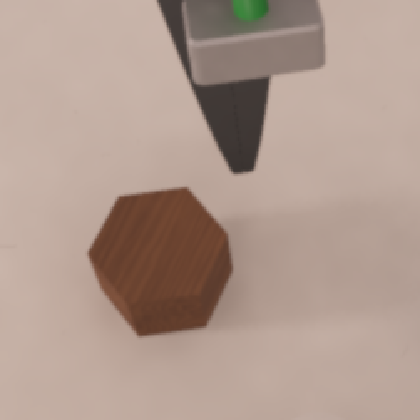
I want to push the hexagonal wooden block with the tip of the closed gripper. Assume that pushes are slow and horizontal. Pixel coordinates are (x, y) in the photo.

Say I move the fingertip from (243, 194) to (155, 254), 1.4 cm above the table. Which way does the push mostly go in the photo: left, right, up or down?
left

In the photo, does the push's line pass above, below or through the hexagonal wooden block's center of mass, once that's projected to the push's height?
Above it

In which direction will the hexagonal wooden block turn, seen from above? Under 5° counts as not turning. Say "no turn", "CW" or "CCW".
CCW
